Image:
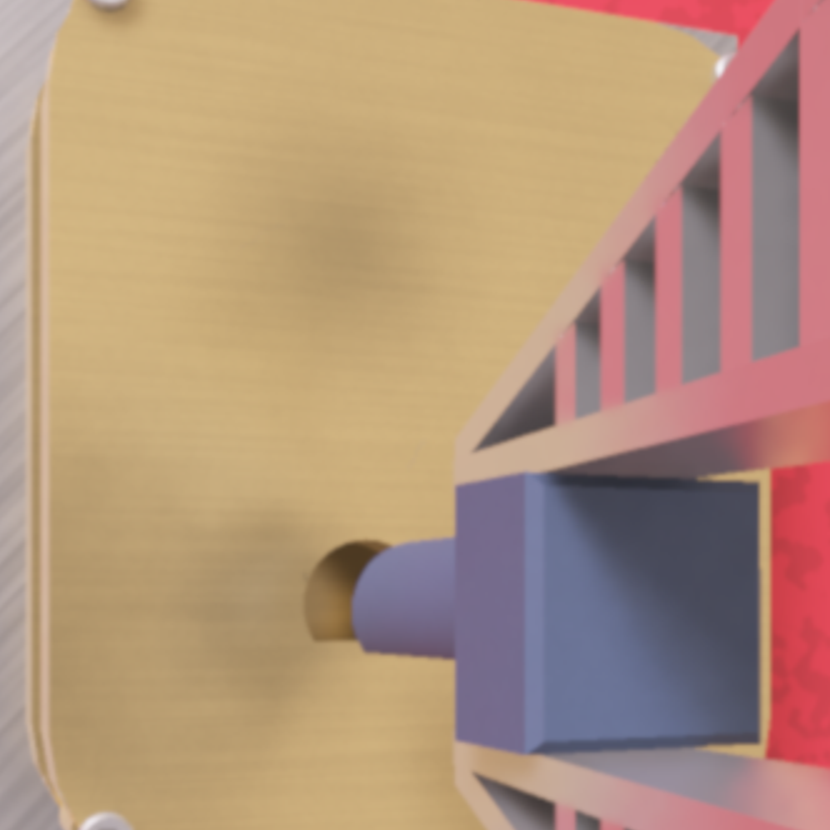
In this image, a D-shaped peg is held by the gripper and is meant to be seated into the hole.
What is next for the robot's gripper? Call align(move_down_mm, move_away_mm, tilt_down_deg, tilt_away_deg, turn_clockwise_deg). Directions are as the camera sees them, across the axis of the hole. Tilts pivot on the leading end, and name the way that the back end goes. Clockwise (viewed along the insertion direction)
align(-0.7, -0.2, 0, -2, 0)
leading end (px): (419, 611)
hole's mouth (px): (366, 604)
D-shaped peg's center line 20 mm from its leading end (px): (505, 612)
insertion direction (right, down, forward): [-0.37, 0.00, 0.93]
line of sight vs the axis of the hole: 18°
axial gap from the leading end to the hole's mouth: 16.1 mm
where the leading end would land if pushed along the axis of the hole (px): (368, 611)
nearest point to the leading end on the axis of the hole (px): (416, 604)
